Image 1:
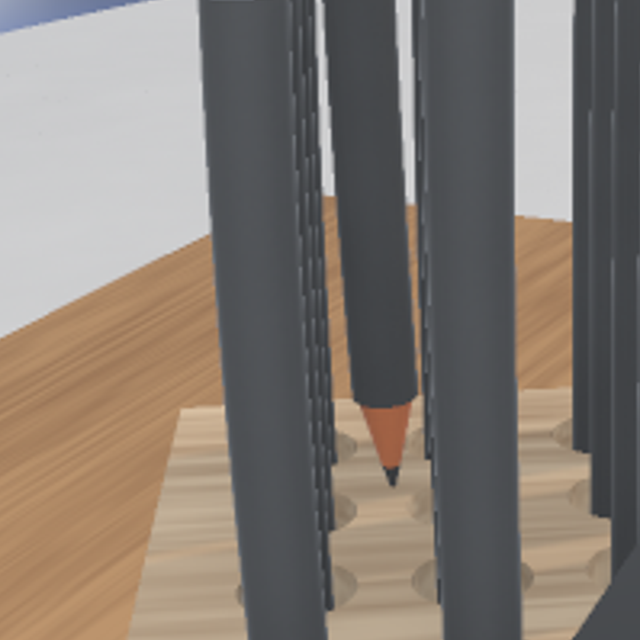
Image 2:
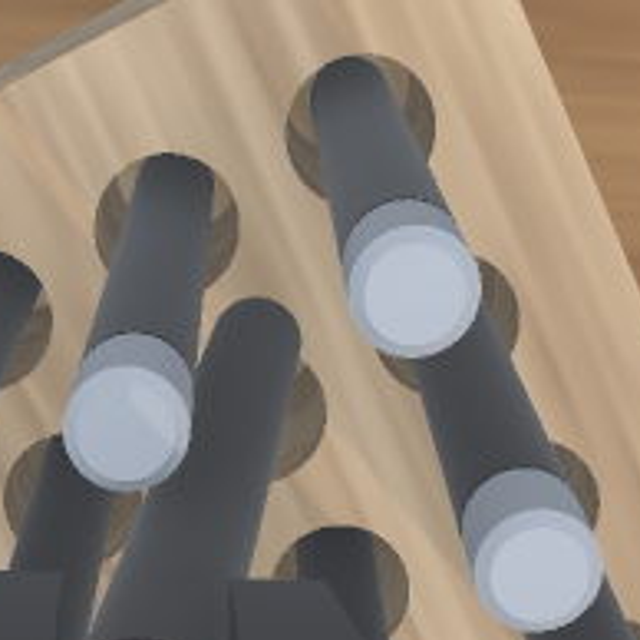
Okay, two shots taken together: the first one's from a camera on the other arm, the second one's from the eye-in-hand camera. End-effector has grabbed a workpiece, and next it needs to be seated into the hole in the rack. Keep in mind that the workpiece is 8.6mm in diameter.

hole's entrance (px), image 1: (462, 504)
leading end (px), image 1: (393, 485)
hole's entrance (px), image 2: (255, 414)
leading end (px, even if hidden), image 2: (264, 315)
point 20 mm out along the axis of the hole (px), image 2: (255, 464)
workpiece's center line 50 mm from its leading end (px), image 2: (226, 435)
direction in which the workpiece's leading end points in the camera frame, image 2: [0.17, -0.37, 0.91]
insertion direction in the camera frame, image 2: [0.10, -0.38, 0.92]
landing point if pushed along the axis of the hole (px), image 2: (264, 314)
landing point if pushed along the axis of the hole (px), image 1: (393, 491)
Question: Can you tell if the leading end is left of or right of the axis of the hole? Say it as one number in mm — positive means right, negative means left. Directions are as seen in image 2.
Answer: 0
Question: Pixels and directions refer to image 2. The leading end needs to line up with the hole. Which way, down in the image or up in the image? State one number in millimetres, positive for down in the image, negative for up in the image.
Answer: 10
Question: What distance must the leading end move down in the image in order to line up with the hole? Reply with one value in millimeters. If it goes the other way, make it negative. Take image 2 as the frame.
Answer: 10
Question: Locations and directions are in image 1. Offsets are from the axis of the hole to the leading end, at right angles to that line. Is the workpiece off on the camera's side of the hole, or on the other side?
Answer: the other side
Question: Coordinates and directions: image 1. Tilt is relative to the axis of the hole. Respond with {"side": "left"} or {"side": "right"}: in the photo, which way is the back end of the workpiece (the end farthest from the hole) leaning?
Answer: {"side": "left"}
